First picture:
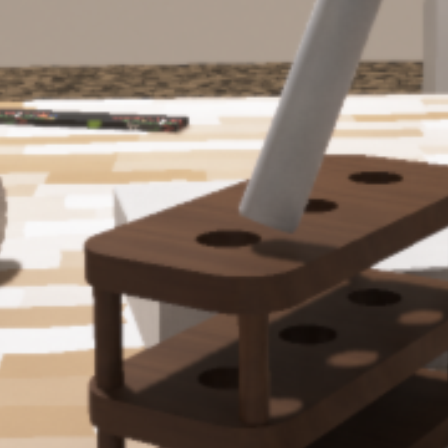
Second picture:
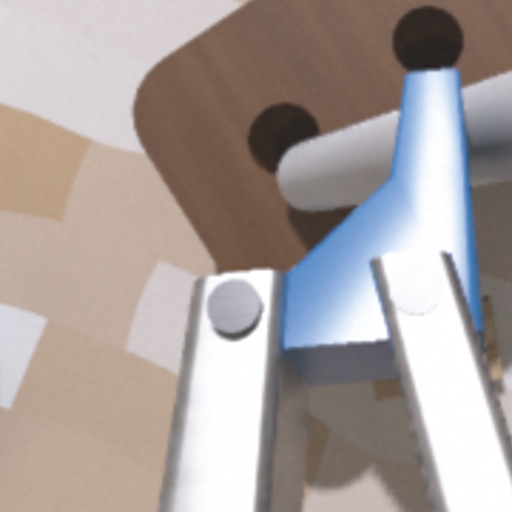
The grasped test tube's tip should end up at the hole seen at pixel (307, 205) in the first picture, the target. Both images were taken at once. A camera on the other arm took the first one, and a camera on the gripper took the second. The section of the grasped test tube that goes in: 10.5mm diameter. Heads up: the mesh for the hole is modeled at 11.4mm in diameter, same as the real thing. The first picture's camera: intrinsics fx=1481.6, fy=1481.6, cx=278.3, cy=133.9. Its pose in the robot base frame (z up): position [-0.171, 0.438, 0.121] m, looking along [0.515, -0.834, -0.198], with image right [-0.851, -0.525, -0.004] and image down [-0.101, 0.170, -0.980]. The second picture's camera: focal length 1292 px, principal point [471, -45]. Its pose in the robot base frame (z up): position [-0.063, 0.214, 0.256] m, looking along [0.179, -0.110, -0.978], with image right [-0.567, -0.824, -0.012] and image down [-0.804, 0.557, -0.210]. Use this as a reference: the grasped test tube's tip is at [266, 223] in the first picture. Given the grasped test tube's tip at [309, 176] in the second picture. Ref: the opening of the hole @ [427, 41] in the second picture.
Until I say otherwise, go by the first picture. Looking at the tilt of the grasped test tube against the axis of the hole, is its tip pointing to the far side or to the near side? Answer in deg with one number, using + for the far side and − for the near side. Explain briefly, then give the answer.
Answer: If it were straight, the grasped test tube would be seen about 75° from end-on
It's seen about 87° from end-on
Its top leans 87 - 75 = 12° to the far side, so its tip points to the near side
=> -12
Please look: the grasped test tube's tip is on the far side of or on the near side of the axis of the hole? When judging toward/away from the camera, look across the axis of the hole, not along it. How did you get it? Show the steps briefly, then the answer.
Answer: Tip at [266, 223], hole at [307, 205]
Gap along the axis ≈ 3.6 mm
Pushed straight in, it lands at [266, 244]
Its miss has a component of 38.2 px to the near side
Scale that way ≈ 1.43 px/mm
Offset = 38.2 / 1.43 = 26.7 mm
=> Near side
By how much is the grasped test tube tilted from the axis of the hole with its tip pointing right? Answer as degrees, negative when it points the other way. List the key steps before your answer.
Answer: Tip at [266, 223]
30 mm back along its center line: [327, 58]
If it were straight, that would be at [265, 48]
The difference has a component of 62.8 px right
At about 5.95 px/mm, that's 62.8 / 5.95 = 10.6 mm
Its top leans asin(10.6 / 30) = 21° that way, so its tip points left
=> -21
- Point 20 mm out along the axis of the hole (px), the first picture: [307, 101]
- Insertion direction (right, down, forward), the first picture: [0.00, 0.98, 0.20]
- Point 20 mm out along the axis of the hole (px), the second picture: [421, 21]
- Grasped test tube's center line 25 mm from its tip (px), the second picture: [360, 164]
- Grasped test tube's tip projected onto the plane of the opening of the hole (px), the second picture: [312, 177]
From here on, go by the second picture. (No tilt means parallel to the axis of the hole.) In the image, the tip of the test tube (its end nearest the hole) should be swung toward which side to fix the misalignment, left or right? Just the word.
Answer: right
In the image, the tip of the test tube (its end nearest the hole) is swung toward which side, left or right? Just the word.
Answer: left
